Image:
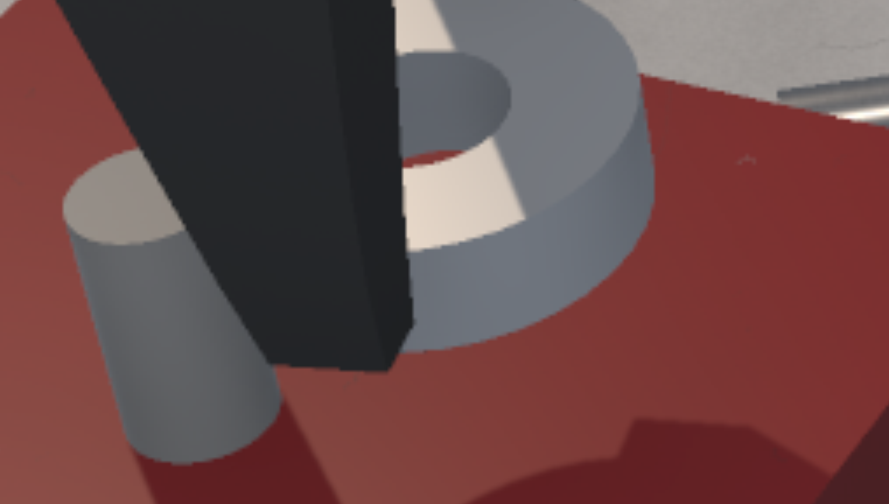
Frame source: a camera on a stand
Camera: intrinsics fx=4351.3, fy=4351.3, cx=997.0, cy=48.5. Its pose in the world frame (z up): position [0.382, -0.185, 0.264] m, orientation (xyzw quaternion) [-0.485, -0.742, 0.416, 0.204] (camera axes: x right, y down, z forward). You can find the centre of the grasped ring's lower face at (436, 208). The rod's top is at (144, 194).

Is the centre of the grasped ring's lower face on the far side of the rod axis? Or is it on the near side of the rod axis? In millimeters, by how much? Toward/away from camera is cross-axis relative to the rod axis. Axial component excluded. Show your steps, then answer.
Lower end at (436, 208), rod at (144, 194)
Gap along the axis ≈ 1.1 mm
Pushed straight on, it lands at (438, 218)
Its miss has a component of 93.6 px to the near side
Scale that way ≈ 6.6 px/mm
Offset = 93.6 / 6.6 = 14.2 mm
Answer: 14.2 mm to the near side
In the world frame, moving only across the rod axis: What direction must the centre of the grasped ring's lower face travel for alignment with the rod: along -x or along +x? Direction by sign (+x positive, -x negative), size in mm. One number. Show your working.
Move right ≈ -24.0 mm, along [-0.67, 0.74, 0.00]
Move to the far side ≈ 14.2 mm, along [-0.74, -0.67, 0.00]
x: -24.0 × -0.67 + 14.2 × -0.74 = 5.6 mm
Answer: 5.6
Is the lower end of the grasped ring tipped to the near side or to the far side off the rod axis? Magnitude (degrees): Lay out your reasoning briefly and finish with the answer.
If it were straight, the grasped ring would be seen about 54° from end-on
It's seen about 52° from end-on
Its back end leans 54 - 52 = 2° to the near side, so its lower end points to the far side
Answer: 2 deg to the far side
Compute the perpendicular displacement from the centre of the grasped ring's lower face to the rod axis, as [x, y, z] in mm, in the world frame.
[5.7, -27.3, 0.0]
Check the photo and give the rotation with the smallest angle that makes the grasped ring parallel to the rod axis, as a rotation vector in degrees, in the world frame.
[3, -1, 0]
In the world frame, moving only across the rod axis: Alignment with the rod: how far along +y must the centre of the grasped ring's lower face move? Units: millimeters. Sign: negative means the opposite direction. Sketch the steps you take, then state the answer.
Move right ≈ -24.0 mm, along [-0.67, 0.74, 0.00]
Move to the far side ≈ 14.2 mm, along [-0.74, -0.67, 0.00]
y: -24.0 × 0.74 + 14.2 × -0.67 = -27.3 mm
Answer: -27.3
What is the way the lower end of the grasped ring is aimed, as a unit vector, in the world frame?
[-0.02, -0.04, -1.00]
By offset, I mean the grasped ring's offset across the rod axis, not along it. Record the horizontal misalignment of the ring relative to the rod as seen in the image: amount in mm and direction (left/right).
24.0 mm right
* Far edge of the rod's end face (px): (135, 149)
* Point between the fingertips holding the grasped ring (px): (432, 191)
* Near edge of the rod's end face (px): (153, 240)
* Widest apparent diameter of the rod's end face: 166 px
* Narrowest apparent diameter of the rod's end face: 92 px
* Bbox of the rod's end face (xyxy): [62, 145, 226, 244]
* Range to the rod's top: 39.0 cm
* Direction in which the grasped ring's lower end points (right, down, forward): [0.07, 0.79, 0.60]
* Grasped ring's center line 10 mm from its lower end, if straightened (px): (416, 115)
